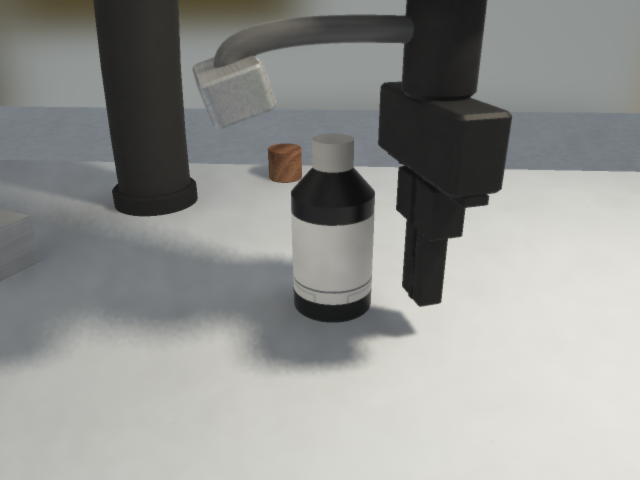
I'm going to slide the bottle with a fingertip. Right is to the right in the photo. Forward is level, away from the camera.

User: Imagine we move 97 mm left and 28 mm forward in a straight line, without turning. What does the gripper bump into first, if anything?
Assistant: The bottle
